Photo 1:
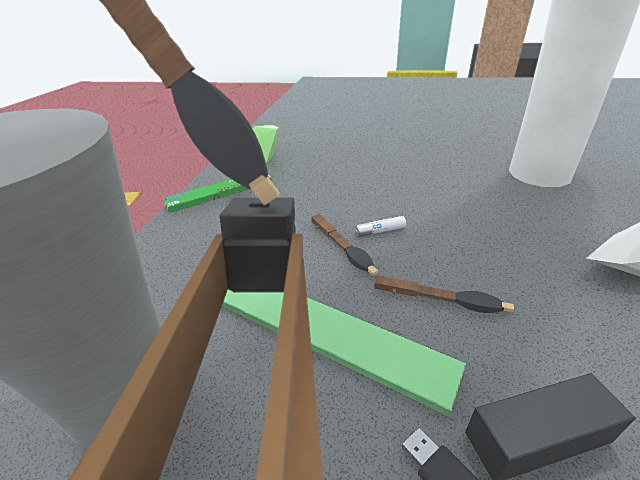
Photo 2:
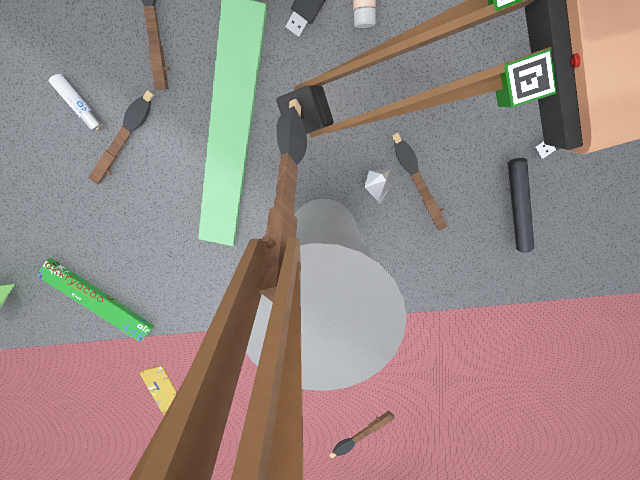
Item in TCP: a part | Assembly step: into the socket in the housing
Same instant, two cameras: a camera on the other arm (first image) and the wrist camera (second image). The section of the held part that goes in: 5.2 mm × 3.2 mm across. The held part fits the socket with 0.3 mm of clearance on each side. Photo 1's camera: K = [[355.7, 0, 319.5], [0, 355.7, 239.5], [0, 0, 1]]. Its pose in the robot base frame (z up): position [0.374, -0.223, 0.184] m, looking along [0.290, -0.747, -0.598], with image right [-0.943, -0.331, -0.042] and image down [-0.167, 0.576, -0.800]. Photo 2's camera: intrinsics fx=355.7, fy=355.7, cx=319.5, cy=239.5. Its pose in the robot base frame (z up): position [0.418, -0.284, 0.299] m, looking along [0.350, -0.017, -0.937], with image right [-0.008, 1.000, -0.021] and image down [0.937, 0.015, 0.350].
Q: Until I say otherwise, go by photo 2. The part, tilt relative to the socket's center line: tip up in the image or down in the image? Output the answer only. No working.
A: up
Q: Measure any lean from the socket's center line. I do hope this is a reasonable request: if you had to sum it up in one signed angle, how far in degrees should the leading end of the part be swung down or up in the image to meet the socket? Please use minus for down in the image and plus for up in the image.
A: -33°
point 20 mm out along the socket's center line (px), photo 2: (282, 116)
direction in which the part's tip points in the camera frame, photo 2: [0.02, -0.81, 0.59]
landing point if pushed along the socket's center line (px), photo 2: (297, 104)
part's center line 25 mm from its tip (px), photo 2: (291, 142)
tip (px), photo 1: (271, 199)
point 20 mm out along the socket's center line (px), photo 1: (254, 130)
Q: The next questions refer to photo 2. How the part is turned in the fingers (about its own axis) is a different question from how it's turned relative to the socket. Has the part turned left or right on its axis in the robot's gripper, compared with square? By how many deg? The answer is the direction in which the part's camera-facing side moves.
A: left, 23°
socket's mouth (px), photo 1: (259, 205)
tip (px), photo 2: (295, 104)
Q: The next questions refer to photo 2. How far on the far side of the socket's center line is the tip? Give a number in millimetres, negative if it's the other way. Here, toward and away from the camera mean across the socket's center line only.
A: +0.2
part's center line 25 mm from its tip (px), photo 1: (211, 119)
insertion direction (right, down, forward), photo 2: [0.26, -0.38, 0.89]
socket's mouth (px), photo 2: (298, 113)
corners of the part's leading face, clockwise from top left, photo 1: (265, 202), (280, 192), (279, 195), (263, 206)
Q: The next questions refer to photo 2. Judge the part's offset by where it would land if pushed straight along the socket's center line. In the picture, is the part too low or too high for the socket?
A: It's too high in the picture.
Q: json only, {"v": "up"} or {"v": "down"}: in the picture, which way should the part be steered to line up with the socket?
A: {"v": "down"}
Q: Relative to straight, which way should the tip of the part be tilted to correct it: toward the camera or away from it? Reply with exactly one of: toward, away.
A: toward
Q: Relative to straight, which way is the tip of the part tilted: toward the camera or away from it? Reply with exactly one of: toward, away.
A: away
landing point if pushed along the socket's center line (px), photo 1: (272, 205)
